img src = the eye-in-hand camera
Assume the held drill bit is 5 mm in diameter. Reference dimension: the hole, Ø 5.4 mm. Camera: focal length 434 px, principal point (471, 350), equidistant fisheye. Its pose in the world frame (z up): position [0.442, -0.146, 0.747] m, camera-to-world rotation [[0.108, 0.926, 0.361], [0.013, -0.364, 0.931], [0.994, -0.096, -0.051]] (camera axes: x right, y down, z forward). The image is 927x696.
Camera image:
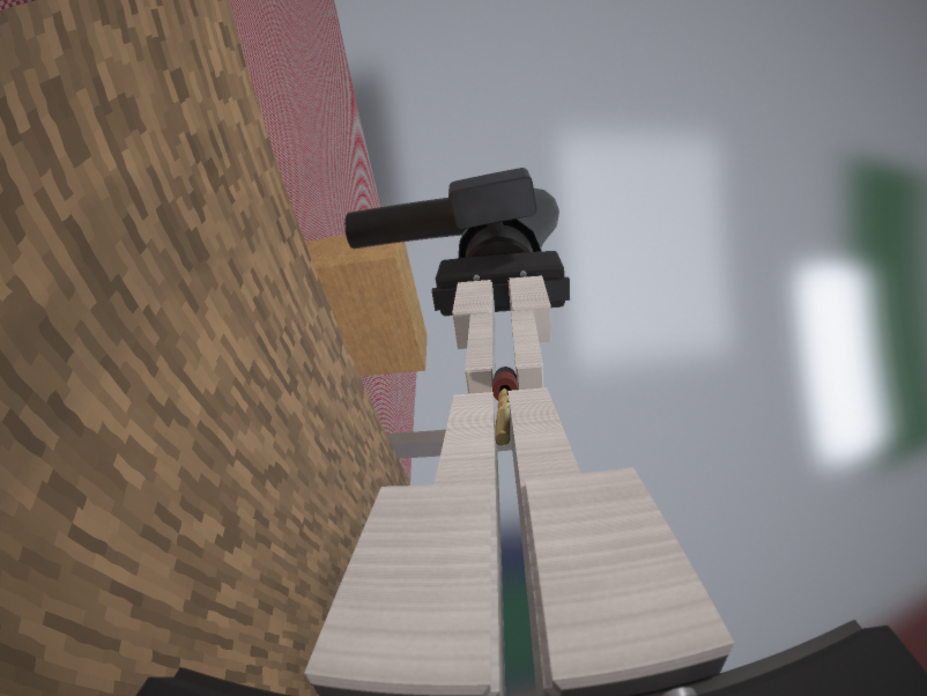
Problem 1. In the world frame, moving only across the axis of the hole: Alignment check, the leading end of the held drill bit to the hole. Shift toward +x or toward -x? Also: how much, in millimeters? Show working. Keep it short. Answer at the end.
Move to the right ≈ 0.1 mm, along [0.09, -0.07, 0.99]
Move toward the bottom of the picture ≈ 0.7 mm, along [0.97, -0.23, -0.10]
x: 0.1 × 0.09 + 0.7 × 0.97 = 0.7 mm
Answer: 0.7 mm +x
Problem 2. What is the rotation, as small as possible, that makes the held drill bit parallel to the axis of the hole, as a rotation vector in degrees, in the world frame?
[0, 0, 0]
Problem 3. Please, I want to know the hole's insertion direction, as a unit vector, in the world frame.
[0.23, 0.97, 0.04]
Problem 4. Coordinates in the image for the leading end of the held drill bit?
(504, 394)
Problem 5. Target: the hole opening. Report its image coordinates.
(504, 390)
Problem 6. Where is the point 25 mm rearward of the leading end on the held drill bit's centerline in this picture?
(503, 410)
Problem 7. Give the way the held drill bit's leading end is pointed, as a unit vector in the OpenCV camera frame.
[0.09, -0.14, 0.99]
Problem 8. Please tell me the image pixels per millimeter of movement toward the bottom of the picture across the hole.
2.1
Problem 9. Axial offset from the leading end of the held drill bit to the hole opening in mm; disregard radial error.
Can't tell exactly when looking along the axis: roughly 0 to 19 mm. A side view would help.
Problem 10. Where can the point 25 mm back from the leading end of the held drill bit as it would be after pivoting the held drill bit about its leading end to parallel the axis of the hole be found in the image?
(504, 410)
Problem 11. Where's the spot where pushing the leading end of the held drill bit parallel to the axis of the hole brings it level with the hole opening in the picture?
(504, 388)
